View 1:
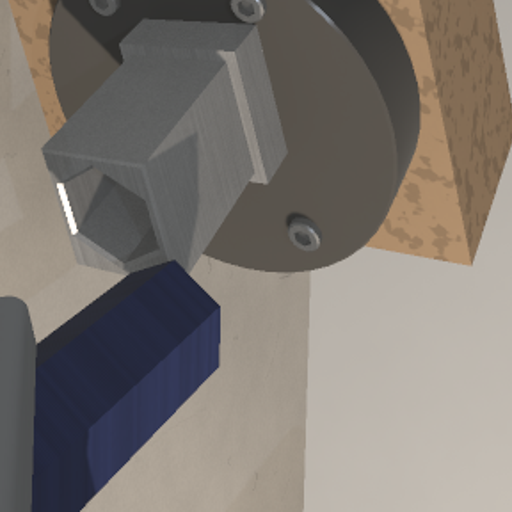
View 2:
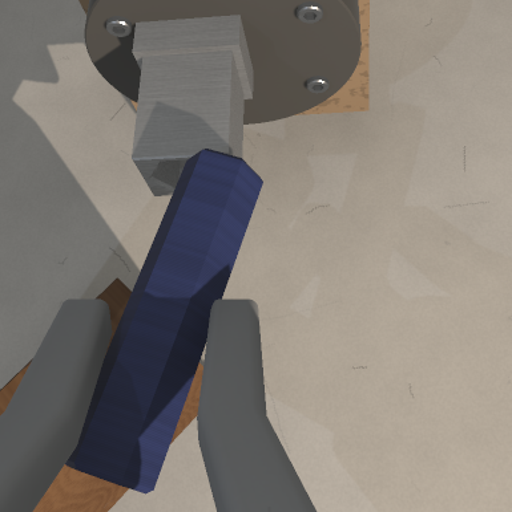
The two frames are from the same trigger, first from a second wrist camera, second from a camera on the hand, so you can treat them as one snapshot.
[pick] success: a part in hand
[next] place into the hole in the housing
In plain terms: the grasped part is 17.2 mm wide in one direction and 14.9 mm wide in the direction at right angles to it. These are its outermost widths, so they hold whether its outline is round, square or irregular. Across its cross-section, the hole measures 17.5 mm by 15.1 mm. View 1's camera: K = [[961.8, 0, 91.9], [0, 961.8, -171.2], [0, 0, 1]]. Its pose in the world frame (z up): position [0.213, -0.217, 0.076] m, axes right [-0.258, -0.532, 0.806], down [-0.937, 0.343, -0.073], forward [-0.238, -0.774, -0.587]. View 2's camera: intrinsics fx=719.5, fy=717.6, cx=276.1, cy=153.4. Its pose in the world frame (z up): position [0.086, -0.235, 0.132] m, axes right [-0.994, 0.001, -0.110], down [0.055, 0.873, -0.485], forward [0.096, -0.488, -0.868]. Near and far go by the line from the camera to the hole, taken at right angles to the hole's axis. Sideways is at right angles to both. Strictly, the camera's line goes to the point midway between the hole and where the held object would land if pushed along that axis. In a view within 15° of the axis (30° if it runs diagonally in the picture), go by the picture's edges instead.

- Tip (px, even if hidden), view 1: (177,315)
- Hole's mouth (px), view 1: (107,218)
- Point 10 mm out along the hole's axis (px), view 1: (71,264)
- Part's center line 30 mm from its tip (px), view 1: (47,429)
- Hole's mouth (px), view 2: (188,176)
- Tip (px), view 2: (226,167)
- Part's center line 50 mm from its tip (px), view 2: (135,402)
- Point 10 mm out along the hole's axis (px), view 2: (186,216)
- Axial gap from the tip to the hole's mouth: 4.3 mm
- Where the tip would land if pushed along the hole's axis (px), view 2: (227,149)
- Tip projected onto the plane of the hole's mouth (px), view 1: (190,293)

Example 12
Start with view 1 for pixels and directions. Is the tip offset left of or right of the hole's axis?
Right

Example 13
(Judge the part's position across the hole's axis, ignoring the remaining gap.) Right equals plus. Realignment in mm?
-15.9 mm

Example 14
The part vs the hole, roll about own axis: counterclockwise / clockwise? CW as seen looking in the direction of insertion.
Clockwise

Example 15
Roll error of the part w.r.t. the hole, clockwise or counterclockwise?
Clockwise

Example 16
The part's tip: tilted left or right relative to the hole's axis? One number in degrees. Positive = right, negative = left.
11

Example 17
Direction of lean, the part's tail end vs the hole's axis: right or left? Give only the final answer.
Left

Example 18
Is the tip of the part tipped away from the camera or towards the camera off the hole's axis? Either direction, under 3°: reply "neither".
Away

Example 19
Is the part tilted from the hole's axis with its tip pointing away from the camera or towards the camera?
Away

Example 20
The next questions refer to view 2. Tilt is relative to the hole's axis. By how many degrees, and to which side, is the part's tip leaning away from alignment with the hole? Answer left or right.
17 degrees, right

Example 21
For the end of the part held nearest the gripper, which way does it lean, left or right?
left
